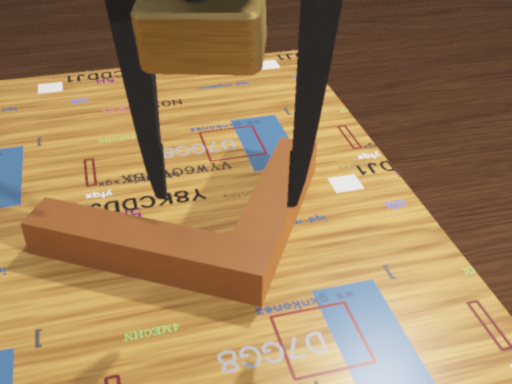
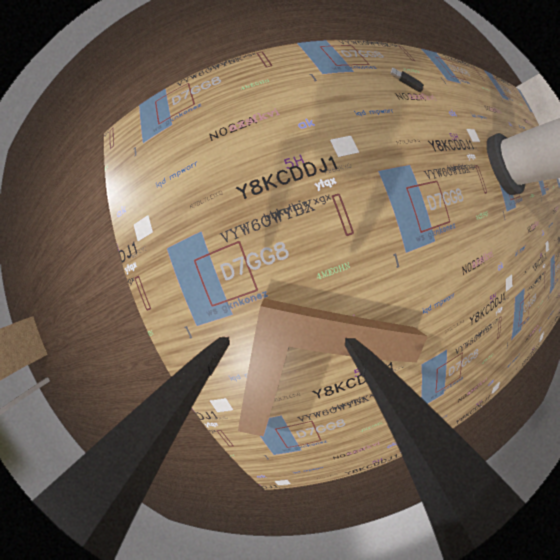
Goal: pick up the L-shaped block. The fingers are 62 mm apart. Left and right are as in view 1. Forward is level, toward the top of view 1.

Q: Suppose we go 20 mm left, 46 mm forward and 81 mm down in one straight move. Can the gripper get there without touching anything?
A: No.
